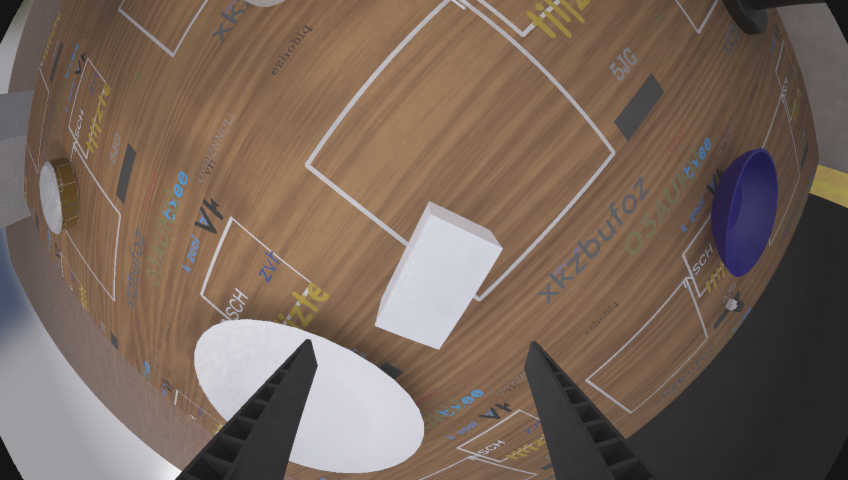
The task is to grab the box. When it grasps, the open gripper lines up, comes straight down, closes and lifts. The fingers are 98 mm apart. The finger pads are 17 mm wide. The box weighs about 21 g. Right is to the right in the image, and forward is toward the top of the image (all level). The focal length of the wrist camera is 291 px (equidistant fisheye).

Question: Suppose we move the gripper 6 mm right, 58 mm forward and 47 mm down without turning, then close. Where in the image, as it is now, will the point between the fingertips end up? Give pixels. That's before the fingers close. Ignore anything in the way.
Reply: (433, 204)

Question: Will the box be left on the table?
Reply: Yes.
